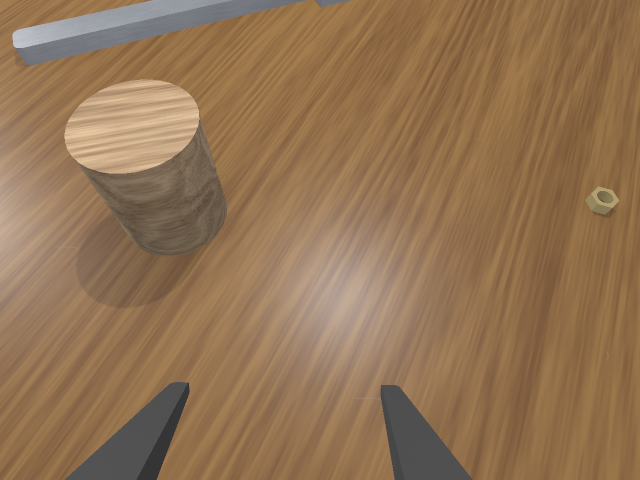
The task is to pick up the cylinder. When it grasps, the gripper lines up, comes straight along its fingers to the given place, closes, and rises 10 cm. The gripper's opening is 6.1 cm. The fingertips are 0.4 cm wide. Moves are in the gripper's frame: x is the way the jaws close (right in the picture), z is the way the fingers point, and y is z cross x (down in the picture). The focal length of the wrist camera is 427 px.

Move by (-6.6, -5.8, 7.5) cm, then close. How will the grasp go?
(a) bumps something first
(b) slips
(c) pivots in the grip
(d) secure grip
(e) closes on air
d

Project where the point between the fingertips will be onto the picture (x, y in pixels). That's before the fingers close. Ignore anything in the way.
(145, 165)

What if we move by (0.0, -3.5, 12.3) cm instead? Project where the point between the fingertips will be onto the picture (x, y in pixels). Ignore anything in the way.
(301, 194)

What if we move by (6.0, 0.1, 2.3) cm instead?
(450, 351)

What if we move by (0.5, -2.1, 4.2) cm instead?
(304, 273)

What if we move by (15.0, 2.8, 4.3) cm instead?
(636, 382)

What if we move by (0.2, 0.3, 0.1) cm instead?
(292, 393)

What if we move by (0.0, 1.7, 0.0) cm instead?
(285, 429)
